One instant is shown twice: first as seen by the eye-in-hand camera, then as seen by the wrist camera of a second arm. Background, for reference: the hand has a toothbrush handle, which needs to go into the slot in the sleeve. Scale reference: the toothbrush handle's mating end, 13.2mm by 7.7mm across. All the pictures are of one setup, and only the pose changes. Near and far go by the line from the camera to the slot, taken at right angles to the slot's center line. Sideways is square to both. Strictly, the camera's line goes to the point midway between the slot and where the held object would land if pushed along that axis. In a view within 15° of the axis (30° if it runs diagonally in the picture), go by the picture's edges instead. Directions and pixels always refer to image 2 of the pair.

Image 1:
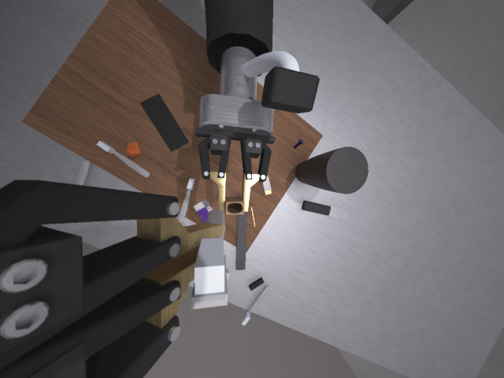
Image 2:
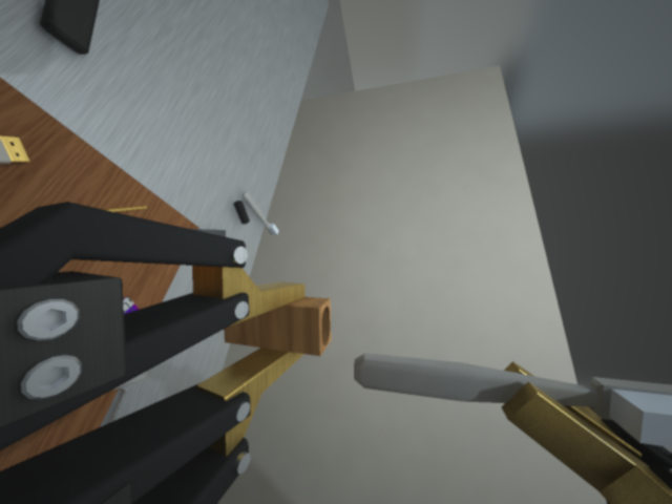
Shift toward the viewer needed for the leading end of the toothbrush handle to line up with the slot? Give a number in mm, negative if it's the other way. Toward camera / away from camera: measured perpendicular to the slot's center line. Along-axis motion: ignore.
9.9
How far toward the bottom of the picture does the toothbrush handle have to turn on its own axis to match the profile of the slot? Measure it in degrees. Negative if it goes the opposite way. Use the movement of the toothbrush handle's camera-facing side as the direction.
0
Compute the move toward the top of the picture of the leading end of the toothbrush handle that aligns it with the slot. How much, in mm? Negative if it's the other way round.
14.2
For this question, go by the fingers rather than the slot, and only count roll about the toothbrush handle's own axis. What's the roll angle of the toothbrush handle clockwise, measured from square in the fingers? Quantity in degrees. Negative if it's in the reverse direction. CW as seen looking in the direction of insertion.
0
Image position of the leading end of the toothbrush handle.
(354, 369)
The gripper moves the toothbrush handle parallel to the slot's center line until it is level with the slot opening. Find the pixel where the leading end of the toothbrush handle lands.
(328, 365)

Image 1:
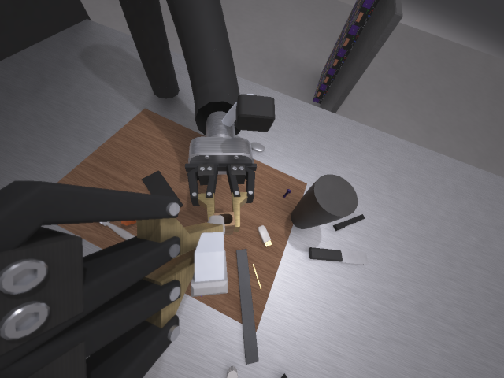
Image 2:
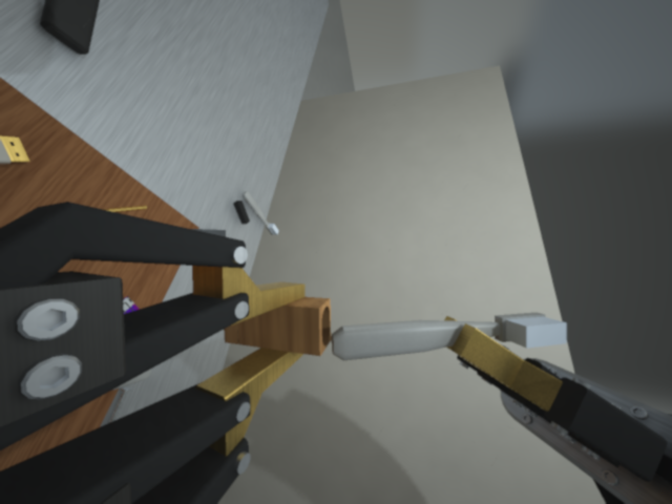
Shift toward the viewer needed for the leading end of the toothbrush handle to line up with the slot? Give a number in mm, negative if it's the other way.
2.8
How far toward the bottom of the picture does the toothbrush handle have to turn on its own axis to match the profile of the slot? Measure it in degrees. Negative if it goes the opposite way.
4
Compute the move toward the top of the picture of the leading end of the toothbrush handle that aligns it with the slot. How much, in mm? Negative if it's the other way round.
6.4
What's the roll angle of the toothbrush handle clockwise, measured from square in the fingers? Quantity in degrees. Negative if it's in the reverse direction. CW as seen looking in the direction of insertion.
0
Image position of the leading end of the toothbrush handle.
(332, 344)
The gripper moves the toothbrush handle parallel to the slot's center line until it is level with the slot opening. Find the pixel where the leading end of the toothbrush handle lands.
(326, 343)
